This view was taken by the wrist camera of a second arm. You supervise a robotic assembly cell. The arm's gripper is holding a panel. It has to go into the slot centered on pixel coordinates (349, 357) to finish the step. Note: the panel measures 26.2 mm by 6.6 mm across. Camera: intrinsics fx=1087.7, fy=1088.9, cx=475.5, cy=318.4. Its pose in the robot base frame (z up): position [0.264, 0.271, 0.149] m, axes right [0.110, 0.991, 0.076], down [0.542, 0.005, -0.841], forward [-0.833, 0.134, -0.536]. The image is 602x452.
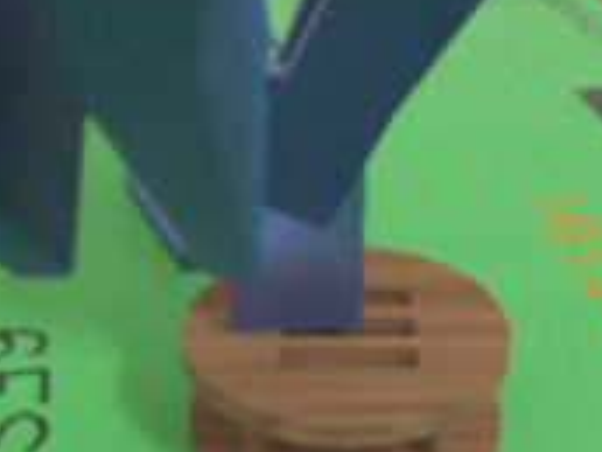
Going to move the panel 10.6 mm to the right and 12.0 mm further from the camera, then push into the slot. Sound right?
No. That move goes the wrong way. Roll the panel 6° clockwise, as seen from its top. Move the panel 10.6 mm to the right and 12.0 mm nearer to the camera. Then push it straight in.
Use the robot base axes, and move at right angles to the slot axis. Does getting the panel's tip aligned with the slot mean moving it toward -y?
no
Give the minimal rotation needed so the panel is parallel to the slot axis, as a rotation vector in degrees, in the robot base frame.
[0, 0, 0]
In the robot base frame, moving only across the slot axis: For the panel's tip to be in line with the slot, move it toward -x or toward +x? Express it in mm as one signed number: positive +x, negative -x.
11.9
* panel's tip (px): (295, 321)
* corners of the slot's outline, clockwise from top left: (280, 346), (416, 347), (419, 368), (279, 368)
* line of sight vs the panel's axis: 57°
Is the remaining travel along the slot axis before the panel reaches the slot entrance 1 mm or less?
yes
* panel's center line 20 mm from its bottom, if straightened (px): (294, 234)
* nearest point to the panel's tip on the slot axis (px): (349, 355)
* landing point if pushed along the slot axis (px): (295, 323)
